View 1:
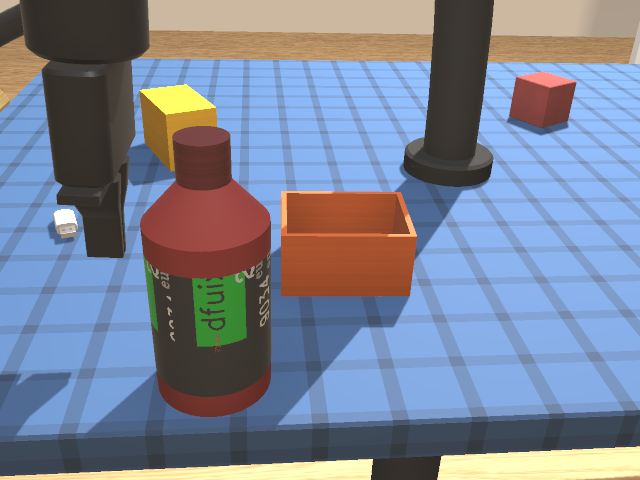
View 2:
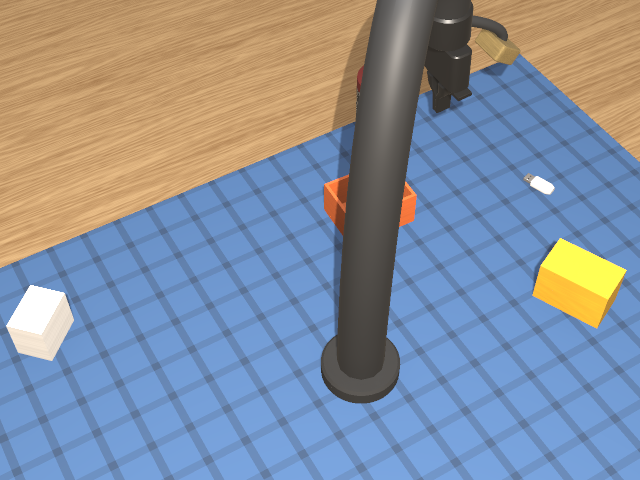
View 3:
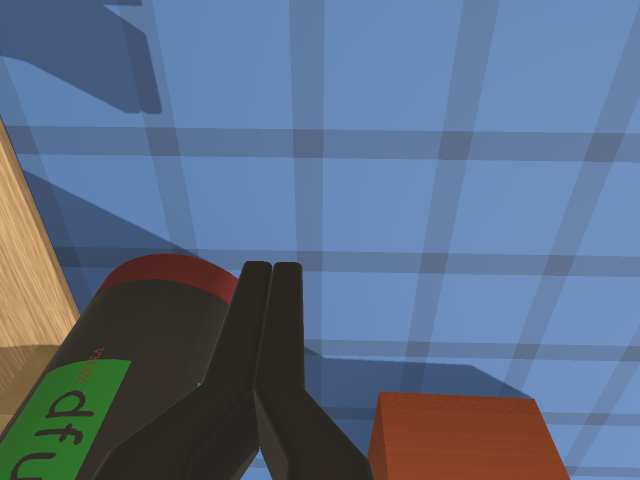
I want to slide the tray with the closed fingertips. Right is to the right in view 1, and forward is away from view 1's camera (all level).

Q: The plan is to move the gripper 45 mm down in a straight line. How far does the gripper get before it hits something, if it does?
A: All the way
